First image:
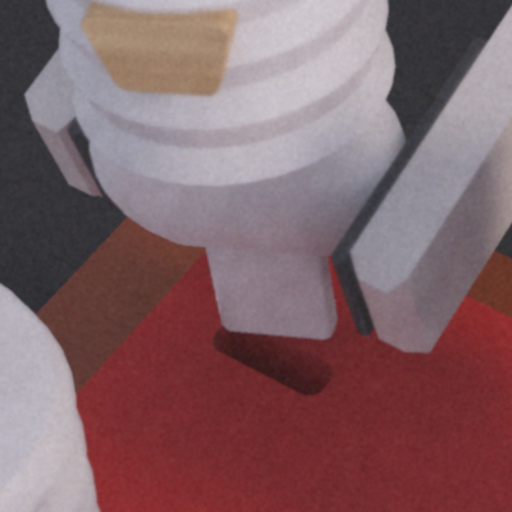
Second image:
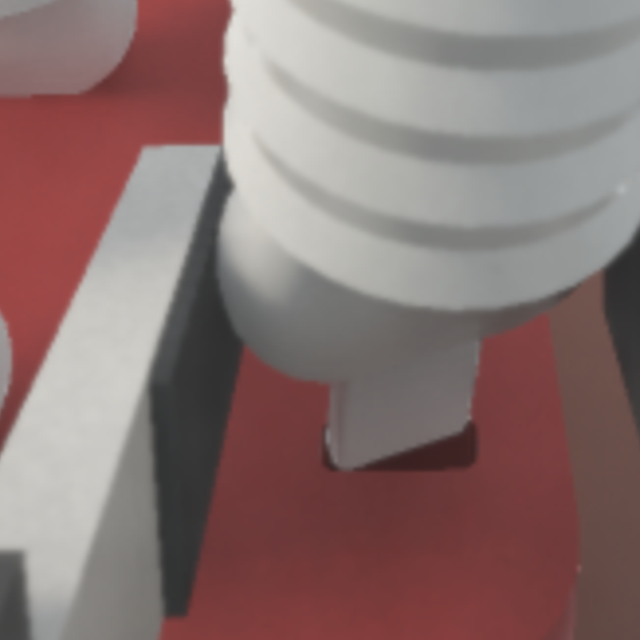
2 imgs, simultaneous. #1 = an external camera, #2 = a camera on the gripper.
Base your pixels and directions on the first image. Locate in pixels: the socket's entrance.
(272, 356)
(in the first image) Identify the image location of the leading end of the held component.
(280, 324)
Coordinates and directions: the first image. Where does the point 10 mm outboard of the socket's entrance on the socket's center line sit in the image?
(267, 296)
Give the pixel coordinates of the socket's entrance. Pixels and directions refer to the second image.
(398, 442)
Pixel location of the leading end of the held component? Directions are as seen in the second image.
(397, 433)
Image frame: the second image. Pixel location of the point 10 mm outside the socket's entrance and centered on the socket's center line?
(395, 361)
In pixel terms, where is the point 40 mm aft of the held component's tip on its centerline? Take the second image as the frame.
(447, 54)
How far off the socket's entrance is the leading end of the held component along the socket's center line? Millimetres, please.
3.6 mm
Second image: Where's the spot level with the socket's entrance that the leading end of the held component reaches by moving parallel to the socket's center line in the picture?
(398, 461)
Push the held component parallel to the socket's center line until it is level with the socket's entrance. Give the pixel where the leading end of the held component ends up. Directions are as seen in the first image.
(281, 345)
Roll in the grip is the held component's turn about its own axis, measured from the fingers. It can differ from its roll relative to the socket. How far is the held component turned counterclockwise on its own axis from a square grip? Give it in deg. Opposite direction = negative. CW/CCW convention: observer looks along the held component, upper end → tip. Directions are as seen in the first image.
21.1
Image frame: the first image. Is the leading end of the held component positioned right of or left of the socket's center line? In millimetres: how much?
Right, 1.1 mm
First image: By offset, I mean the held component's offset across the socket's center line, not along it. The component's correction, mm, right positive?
-1.1 mm
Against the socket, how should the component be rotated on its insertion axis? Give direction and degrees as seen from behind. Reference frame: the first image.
Clockwise 21.2°
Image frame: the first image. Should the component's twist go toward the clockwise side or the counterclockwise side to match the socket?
clockwise
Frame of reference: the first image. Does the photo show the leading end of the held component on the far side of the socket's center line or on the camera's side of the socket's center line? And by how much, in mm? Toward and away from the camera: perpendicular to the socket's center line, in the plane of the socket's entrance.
Far side, 1.3 mm
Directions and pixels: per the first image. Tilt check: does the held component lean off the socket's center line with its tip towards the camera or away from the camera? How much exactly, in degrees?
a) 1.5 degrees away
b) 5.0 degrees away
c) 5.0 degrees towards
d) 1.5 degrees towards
c
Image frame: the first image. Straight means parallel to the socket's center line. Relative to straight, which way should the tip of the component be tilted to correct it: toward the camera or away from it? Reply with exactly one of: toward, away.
away
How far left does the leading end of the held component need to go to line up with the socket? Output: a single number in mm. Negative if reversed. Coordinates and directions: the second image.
-0.1
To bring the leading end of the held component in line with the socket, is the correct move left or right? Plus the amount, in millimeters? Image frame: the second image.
Right, 0.1 mm
